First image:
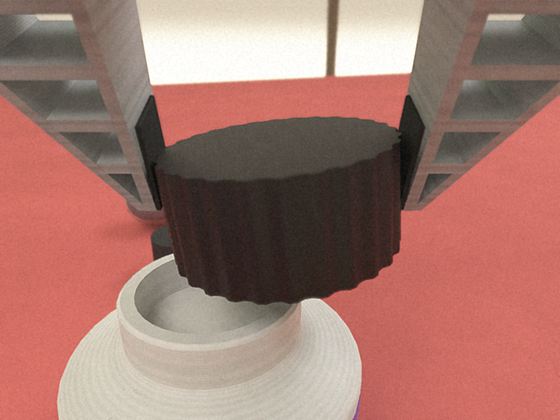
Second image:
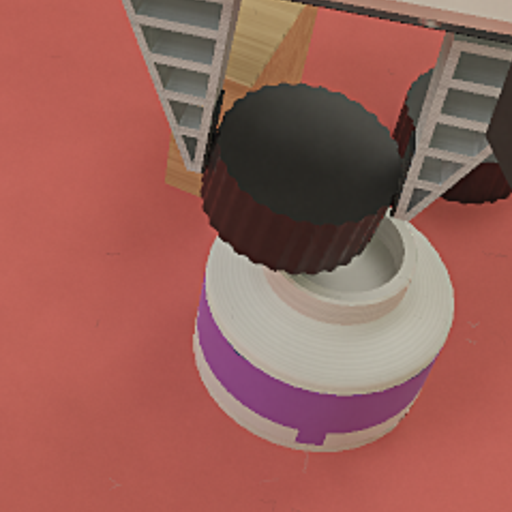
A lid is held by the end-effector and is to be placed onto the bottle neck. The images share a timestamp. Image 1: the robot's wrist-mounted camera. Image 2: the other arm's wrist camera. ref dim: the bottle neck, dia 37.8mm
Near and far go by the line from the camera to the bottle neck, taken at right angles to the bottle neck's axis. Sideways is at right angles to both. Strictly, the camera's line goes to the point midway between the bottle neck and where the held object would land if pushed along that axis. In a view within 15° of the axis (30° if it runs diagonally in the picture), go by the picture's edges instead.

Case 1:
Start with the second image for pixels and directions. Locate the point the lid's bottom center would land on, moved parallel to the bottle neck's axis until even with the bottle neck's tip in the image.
[280, 228]
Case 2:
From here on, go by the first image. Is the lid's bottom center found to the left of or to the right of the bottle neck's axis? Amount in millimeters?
Right, 15.7 mm
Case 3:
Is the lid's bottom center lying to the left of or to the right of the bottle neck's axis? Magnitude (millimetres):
Right, 15.7 mm
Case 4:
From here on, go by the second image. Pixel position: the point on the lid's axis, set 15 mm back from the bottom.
[303, 164]
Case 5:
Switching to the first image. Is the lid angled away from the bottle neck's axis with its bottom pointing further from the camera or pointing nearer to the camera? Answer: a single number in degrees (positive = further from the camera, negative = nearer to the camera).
-1
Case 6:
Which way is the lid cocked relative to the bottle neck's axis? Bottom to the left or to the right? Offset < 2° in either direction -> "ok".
Right
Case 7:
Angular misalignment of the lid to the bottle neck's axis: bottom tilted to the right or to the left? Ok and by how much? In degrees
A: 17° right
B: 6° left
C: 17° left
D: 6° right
D
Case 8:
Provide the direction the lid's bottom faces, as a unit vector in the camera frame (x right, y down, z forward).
[0.10, 0.92, 0.38]
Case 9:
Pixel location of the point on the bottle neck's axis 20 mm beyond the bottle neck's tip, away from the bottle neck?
[205, 196]
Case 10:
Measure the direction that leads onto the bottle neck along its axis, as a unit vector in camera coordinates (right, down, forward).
[0.00, 0.92, 0.38]
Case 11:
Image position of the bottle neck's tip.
[211, 285]
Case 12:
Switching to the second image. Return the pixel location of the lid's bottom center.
[287, 202]
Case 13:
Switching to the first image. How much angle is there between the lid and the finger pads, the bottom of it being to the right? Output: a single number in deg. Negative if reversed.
6
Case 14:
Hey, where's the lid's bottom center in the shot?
[286, 239]
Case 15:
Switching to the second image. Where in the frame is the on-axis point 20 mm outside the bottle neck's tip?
[358, 192]
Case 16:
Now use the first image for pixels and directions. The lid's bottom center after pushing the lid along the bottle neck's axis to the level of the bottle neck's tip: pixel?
[286, 285]
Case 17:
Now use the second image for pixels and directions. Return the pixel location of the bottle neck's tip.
[342, 242]
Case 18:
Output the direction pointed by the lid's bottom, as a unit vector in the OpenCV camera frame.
[-0.06, 0.59, 0.81]
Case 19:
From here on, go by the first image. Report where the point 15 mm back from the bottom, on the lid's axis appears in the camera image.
[279, 167]
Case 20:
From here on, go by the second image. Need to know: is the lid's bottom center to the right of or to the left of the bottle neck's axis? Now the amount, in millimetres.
Left, 15.7 mm
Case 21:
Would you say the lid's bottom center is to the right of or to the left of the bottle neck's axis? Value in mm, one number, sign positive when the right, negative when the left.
-15.7
